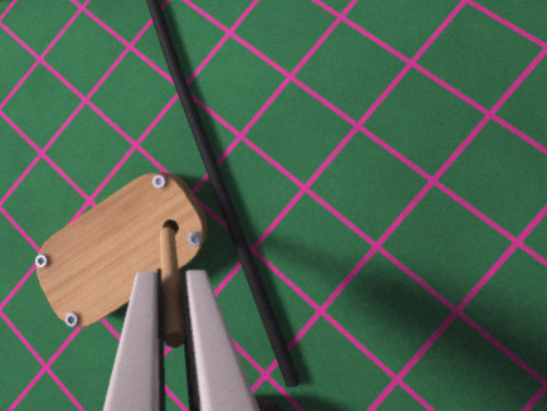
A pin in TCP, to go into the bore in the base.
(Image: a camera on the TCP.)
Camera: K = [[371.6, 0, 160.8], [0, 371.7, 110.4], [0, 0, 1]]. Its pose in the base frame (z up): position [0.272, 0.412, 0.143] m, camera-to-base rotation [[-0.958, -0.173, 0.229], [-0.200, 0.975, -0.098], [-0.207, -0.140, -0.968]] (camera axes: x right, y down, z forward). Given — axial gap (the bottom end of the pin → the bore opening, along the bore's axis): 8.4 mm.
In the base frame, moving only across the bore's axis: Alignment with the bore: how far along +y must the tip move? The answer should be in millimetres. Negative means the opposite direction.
0
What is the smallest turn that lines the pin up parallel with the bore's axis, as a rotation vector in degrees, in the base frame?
[17, 16, 0]
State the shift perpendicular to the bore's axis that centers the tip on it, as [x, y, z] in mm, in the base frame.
[0.6, -0.3, 0.0]
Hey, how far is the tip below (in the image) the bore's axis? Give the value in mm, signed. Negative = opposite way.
0
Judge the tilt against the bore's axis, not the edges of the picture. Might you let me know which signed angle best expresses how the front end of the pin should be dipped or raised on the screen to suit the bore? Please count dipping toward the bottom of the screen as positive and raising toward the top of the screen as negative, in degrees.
+19.6°
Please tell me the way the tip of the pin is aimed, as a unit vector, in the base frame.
[0.28, -0.28, -0.92]
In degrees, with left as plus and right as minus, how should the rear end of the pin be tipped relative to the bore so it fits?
+12.4°
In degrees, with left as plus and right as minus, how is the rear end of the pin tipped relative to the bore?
-12.4°
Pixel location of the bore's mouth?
(170, 227)
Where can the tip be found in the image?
(167, 233)
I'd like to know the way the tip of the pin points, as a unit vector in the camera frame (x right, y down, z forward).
[-0.02, -0.20, 0.98]
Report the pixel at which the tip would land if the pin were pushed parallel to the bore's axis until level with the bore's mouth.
(172, 229)
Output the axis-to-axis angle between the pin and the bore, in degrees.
23.5 degrees
